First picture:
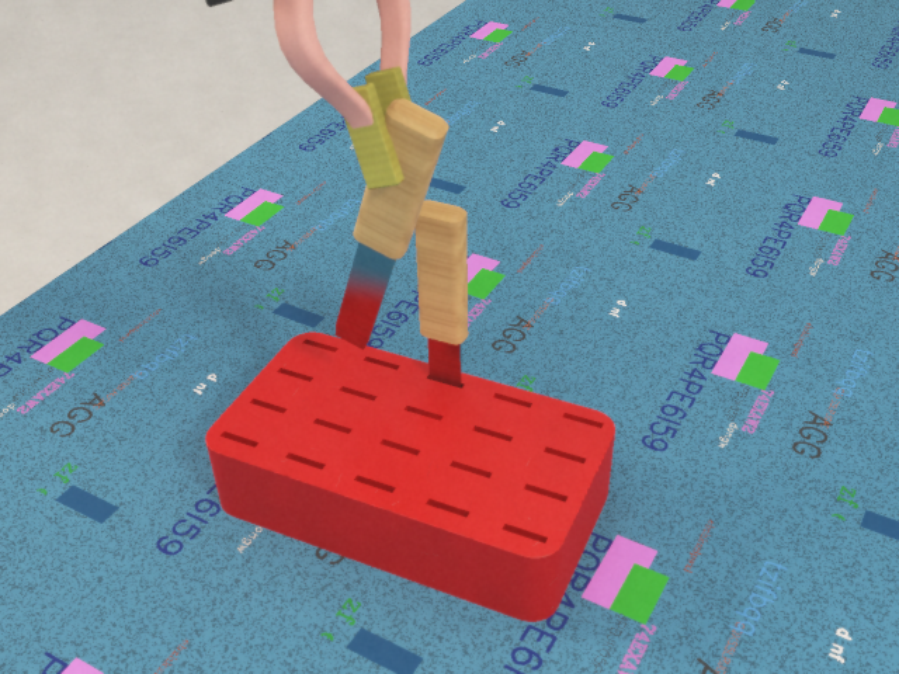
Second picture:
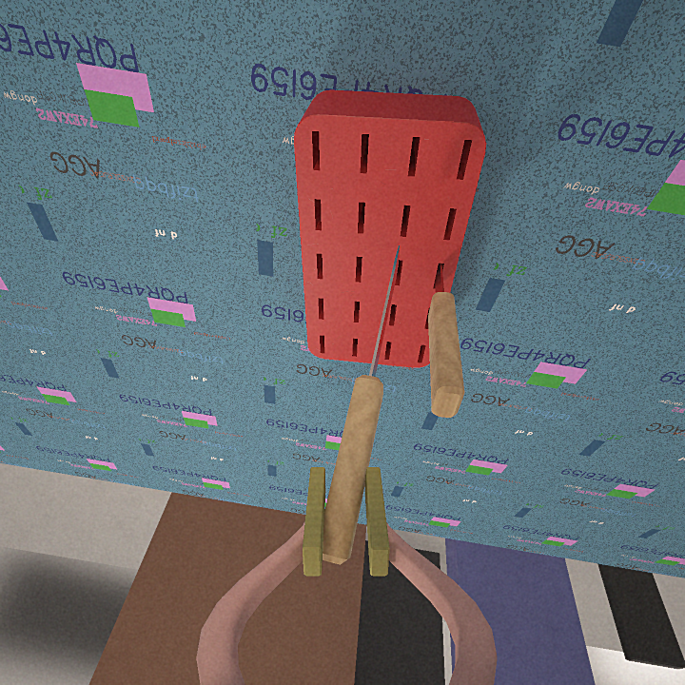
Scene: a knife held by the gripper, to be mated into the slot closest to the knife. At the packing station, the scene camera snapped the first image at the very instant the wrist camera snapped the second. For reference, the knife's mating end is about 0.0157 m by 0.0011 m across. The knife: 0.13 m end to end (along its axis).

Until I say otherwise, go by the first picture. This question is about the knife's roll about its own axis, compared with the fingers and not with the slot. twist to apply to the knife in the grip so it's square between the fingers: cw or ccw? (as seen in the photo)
cw
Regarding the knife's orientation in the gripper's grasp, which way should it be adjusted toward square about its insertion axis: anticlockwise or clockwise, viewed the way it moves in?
Clockwise
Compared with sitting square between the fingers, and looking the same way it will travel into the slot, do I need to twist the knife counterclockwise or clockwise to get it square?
clockwise
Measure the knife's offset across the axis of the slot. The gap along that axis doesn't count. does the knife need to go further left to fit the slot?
no
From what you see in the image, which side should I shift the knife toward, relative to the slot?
The right
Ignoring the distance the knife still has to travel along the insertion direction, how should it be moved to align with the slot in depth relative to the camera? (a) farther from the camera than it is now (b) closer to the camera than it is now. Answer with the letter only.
a
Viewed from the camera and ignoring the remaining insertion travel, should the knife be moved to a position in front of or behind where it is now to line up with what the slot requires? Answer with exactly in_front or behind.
behind
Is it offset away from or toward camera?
Toward
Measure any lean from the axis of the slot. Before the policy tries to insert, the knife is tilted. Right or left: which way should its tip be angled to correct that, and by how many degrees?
Right, 13.5 degrees
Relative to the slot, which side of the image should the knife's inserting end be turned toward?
Right
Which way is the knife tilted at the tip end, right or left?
Left
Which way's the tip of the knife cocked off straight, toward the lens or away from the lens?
Away
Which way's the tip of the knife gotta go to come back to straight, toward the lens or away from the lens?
Toward
